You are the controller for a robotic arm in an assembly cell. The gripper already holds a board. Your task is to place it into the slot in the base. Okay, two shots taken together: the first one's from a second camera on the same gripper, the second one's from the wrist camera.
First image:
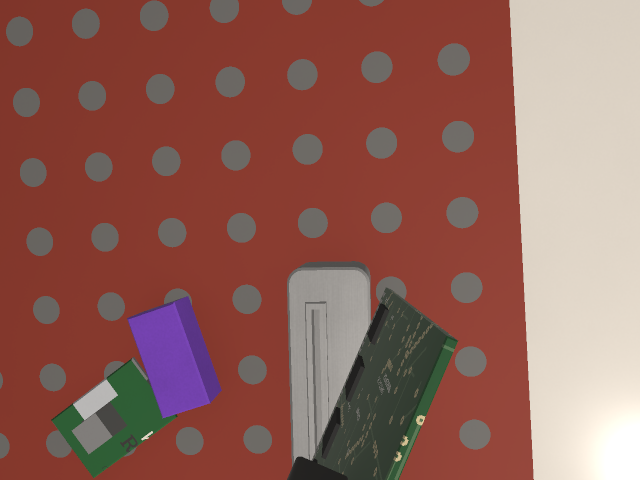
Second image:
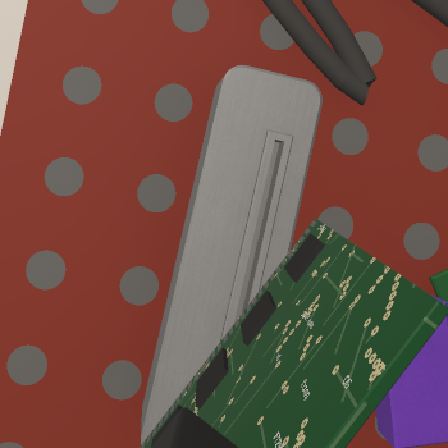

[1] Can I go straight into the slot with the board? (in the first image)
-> Not yet. Swing the board's rear end 4° to the left and 4° away from the viewer, pivoting on its leading end. Twist it 24° anticlockwise, as seen from its rear end. Move the board 0.45 cm to the left and 1.50 cm away from the viewer. Then guide it straight in.
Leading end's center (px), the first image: (336, 409)
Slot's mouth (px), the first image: (318, 420)
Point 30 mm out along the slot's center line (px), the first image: (304, 470)
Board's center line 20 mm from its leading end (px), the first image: (337, 440)
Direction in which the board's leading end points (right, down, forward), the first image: [0.01, 0.01, 1.00]
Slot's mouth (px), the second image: (248, 279)
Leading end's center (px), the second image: (215, 354)
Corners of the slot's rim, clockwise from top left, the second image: (274, 141), (284, 143), (222, 421), (212, 419)
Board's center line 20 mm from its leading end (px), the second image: (216, 392)
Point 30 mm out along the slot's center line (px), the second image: (272, 306)
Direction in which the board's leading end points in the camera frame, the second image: [0.01, 0.01, 1.00]
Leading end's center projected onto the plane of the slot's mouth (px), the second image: (205, 325)
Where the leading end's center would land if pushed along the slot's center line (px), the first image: (342, 379)
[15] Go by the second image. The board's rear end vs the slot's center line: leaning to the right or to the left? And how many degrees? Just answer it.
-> 5° left
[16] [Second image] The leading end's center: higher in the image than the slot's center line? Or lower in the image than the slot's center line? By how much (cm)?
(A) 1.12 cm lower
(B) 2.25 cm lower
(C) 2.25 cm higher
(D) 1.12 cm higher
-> A
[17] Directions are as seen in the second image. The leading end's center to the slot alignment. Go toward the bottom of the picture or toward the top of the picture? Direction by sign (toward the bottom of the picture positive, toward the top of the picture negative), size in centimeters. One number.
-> -1.12
